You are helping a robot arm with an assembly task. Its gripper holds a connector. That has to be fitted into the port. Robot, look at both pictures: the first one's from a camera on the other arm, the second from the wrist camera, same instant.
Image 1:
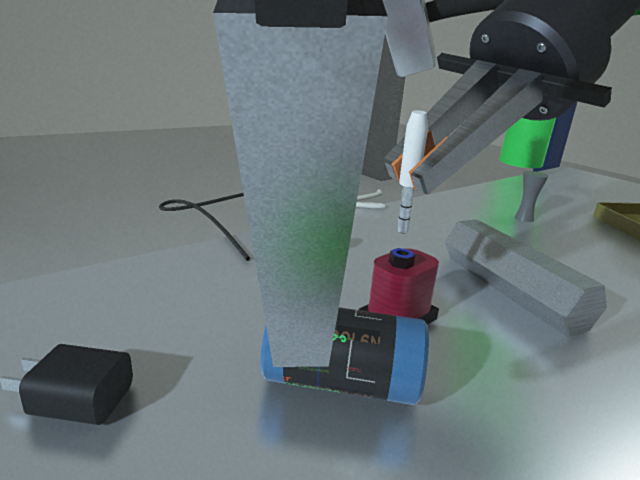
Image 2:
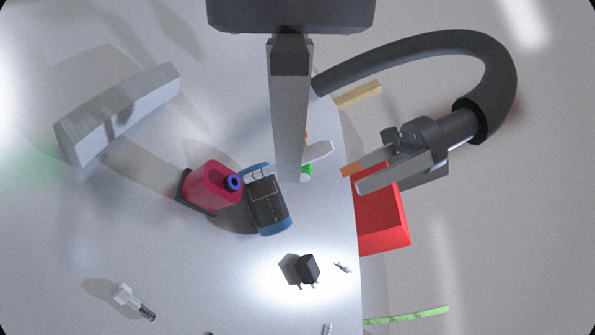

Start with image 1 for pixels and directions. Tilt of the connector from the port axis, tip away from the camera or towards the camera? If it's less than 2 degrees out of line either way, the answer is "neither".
away
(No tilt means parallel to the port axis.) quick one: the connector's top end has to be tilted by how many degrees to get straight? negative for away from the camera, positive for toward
-8°
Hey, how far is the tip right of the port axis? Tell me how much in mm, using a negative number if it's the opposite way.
-1.9
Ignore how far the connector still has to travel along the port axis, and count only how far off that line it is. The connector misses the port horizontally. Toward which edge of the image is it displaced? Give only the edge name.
left
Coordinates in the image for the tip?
[402, 231]
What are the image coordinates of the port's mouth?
[402, 252]
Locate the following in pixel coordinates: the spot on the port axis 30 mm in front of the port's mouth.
[410, 203]
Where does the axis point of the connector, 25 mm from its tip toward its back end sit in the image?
[408, 191]
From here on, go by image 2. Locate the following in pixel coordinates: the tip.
[244, 179]
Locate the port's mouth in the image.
[234, 181]
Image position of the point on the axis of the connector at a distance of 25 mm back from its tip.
[273, 168]
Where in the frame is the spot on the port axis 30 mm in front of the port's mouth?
[262, 169]
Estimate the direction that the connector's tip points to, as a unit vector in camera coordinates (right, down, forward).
[-0.89, 0.34, 0.32]
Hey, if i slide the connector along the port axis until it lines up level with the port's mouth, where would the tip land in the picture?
[234, 184]
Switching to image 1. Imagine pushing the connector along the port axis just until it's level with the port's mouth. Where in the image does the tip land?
[399, 251]
